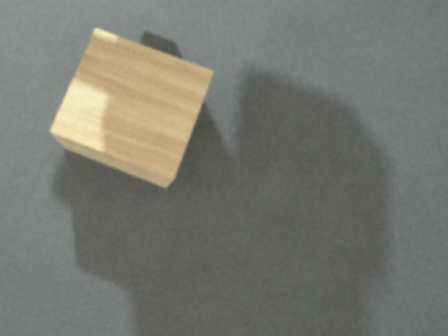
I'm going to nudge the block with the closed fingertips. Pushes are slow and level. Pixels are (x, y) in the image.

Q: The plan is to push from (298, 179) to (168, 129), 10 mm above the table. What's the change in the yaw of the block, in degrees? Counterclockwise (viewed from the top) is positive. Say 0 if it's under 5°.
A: 0
